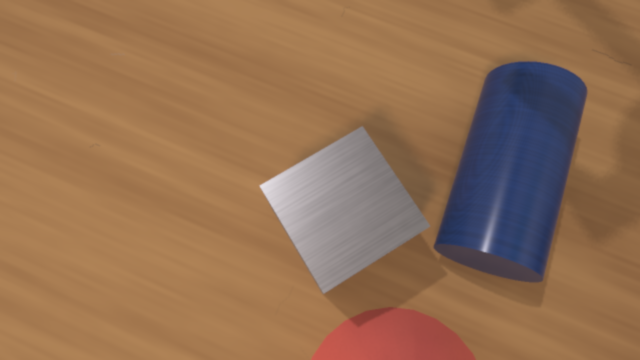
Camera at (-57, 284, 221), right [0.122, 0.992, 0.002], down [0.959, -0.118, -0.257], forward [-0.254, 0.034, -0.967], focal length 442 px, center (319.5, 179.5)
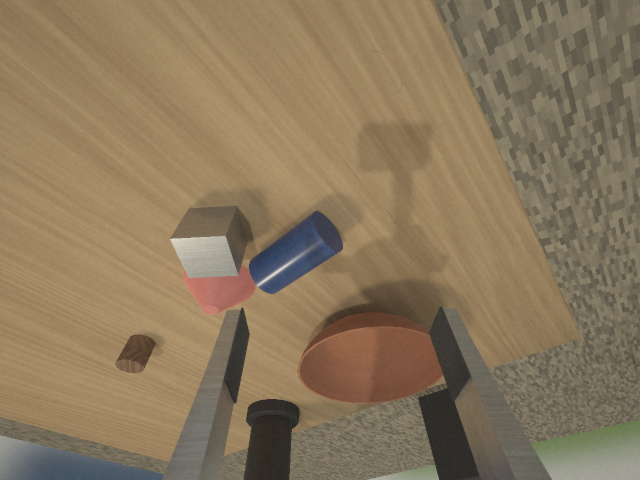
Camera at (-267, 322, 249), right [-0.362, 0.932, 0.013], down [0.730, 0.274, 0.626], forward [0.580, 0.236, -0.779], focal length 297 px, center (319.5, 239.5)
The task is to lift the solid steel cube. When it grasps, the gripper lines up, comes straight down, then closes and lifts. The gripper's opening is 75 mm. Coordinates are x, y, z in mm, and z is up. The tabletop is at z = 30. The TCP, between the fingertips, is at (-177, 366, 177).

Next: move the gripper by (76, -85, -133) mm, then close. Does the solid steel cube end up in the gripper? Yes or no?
Yes

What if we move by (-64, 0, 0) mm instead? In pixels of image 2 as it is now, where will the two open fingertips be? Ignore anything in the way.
(298, 186) and (569, 186)

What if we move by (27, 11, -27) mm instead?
(264, 311) and (405, 310)

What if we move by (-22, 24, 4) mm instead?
(323, 310) and (528, 309)

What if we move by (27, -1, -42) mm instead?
(248, 285) and (382, 285)
